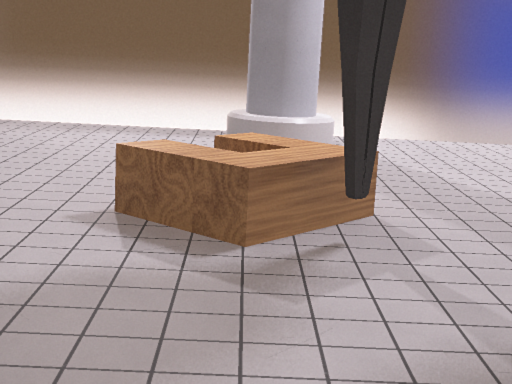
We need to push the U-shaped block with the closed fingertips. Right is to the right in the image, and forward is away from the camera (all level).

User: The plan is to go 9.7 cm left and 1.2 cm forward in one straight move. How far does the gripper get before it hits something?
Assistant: About 2.1 cm
